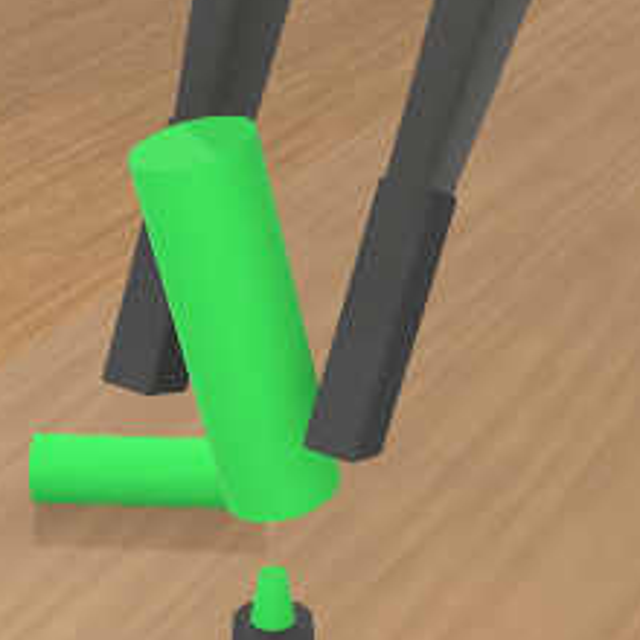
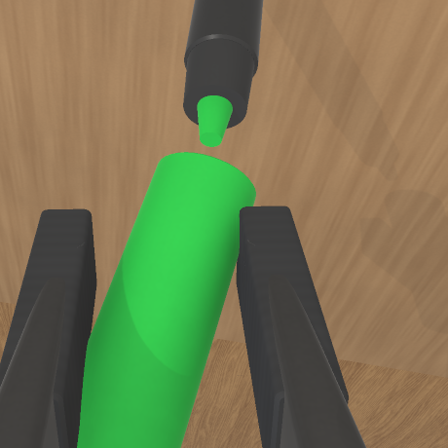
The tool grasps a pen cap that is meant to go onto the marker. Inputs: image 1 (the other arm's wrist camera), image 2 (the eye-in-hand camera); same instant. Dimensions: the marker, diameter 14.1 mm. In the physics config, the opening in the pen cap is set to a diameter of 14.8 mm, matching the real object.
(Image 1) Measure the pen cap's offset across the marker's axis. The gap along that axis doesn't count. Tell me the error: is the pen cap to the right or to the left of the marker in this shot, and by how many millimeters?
To the right, 1.6 millimeters
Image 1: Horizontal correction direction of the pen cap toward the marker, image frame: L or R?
L
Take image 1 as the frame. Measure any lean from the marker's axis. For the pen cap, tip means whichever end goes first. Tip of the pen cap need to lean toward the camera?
Yes
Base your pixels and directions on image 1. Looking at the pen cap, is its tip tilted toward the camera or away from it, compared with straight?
away
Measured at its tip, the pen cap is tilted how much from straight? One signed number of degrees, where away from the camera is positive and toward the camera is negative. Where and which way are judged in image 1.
+3.6°
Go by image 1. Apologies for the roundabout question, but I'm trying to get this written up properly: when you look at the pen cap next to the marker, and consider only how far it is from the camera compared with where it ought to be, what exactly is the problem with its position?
It's too far from the camera
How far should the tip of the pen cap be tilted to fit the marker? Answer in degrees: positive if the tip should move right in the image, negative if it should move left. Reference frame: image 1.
-12.9°
